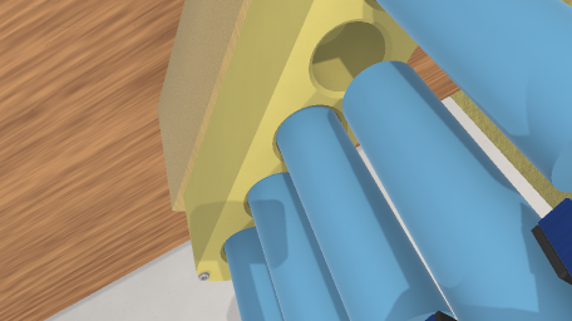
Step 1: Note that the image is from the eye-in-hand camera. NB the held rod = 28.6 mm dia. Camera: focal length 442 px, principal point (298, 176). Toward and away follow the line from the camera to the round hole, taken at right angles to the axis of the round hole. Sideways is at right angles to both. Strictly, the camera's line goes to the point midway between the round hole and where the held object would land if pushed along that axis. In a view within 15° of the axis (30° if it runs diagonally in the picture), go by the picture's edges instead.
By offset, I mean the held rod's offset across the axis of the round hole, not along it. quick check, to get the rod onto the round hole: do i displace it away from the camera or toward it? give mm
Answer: toward the camera, 2 mm
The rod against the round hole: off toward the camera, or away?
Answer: away
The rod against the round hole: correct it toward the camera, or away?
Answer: toward the camera
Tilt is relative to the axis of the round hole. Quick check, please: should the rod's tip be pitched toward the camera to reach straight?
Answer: Yes
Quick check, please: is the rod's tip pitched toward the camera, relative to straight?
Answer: No
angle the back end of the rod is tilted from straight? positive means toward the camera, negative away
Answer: +4°
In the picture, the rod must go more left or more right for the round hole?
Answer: More left
